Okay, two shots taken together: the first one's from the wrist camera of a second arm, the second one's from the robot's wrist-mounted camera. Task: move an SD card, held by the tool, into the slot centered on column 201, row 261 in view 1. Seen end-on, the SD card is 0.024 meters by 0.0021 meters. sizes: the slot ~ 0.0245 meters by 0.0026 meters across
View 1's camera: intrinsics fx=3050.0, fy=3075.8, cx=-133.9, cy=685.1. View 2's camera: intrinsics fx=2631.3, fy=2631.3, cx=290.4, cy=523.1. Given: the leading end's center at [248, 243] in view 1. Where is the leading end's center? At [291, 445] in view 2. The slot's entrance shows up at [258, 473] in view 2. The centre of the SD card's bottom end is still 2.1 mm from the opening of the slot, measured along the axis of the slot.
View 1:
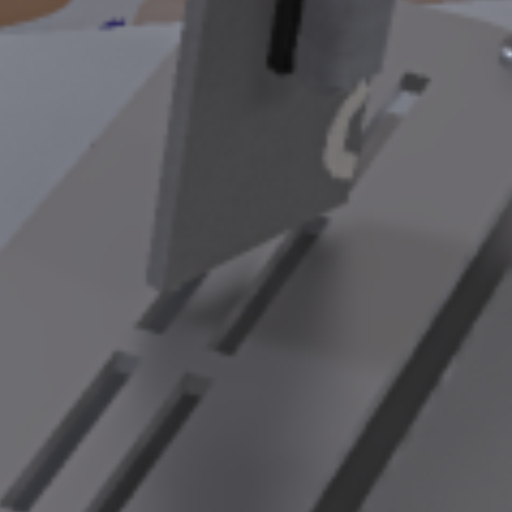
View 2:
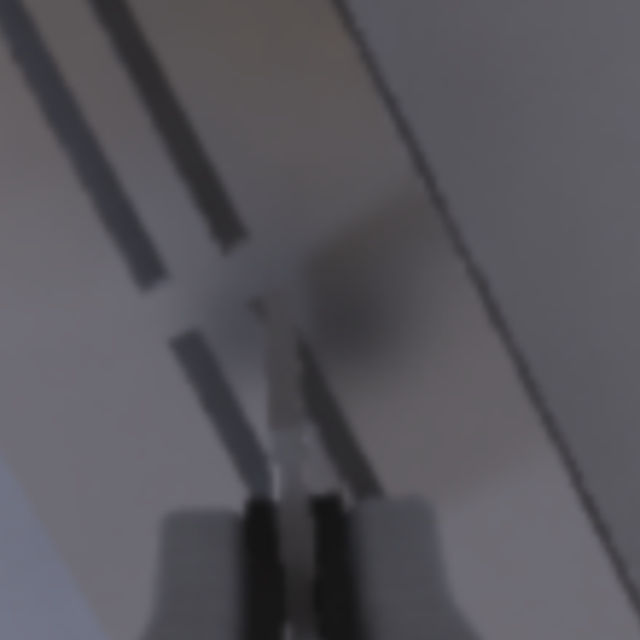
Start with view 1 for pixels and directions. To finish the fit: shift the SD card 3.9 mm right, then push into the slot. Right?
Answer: Not yet. That move goes the wrong way. Tilt the SD card's rear end 2 deg left, pivoting on its leading end. Twist it 22 deg counterclockwise, as seen from its rear end. Shift the SD card 3.9 mm left. Then guide it straight in.
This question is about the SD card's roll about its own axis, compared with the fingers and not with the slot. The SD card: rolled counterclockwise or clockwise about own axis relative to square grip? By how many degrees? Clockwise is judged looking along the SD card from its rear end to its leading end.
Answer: counterclockwise, 1 deg
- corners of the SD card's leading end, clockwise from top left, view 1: [144, 284], [329, 193], [347, 203], [162, 295]
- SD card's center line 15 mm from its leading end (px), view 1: [273, 95]
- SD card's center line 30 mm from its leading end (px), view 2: [301, 597]
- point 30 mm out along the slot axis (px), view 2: [247, 636]
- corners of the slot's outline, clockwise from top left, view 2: [166, 341], [198, 326], [346, 601], [315, 615]
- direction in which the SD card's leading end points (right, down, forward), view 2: [-0.02, -0.35, 0.94]
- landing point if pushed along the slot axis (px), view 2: [291, 435]
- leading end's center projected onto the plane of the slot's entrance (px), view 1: [245, 263]
